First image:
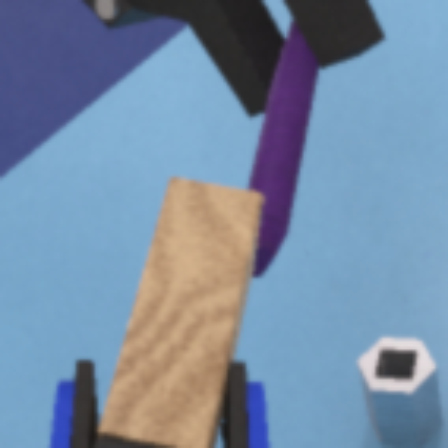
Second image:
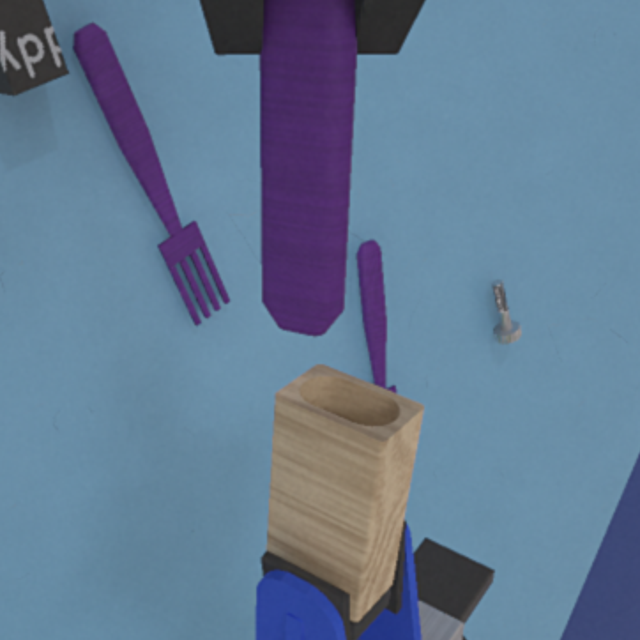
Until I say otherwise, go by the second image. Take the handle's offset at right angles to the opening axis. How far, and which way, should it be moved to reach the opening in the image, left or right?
8.1 mm right
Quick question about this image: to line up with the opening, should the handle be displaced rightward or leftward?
It should be displaced rightward.
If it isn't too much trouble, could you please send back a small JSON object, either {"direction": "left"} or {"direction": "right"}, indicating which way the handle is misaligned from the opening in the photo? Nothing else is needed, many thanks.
{"direction": "left"}
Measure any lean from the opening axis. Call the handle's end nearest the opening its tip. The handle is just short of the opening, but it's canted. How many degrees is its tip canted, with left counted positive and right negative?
-3°
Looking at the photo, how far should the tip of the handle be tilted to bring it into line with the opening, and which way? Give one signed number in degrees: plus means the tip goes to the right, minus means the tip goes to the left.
-3°
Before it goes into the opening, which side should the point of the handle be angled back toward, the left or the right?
It should be angled back toward the left.
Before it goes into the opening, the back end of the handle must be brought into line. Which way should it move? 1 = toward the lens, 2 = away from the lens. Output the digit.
1
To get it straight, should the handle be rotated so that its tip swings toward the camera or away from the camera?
Away from the camera
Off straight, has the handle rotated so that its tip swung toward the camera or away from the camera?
Toward the camera
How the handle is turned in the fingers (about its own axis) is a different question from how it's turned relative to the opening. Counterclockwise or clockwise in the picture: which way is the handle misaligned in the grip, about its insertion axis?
clockwise
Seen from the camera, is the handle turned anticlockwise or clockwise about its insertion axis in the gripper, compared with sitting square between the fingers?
Clockwise
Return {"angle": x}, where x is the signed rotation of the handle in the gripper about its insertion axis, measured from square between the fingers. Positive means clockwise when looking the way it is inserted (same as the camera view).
{"angle": 26}
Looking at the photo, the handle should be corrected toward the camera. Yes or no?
Yes
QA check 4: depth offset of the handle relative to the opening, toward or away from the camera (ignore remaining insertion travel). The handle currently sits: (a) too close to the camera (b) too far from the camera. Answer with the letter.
b
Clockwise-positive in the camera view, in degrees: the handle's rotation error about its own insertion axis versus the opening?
-11°
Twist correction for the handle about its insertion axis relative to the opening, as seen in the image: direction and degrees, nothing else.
clockwise 11°
